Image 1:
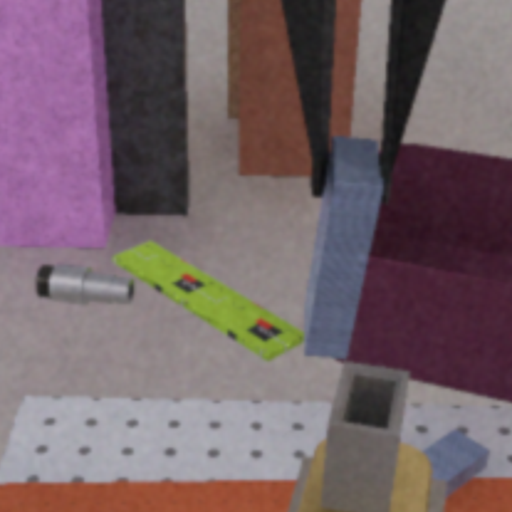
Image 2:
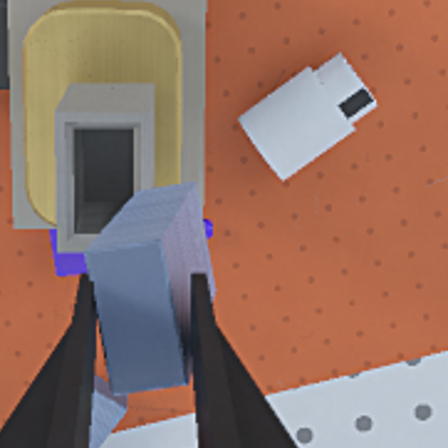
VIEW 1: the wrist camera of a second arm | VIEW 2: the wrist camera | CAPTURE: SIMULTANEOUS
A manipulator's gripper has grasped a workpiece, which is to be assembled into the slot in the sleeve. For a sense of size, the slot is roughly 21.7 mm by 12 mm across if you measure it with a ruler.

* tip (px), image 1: (324, 331)
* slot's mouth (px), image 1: (370, 396)
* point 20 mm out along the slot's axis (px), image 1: (377, 336)
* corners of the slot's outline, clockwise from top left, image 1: (354, 370), (396, 376), (387, 425), (342, 418)
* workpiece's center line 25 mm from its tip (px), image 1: (337, 260)
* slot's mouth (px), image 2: (103, 183)
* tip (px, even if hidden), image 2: (177, 240)
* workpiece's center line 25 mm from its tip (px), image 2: (161, 270)
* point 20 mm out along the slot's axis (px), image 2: (95, 214)
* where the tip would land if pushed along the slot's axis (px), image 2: (177, 216)
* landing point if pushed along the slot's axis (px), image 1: (321, 374)

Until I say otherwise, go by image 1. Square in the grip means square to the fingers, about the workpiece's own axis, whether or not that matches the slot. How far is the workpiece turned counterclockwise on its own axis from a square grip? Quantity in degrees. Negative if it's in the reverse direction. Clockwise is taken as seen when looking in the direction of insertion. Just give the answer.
11

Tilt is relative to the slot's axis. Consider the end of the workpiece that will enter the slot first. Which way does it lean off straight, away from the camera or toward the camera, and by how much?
Away from the camera, 8°

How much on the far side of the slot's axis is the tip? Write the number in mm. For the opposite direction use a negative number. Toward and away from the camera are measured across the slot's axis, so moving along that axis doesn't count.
8.0

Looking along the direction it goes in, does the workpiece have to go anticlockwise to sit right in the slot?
No

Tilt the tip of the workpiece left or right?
Right

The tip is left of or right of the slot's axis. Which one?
left

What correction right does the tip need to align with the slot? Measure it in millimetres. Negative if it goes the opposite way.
14.1

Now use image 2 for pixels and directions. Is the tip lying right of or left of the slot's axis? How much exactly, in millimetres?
right, 15.4 mm

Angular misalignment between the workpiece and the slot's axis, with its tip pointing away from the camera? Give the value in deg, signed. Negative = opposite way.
7
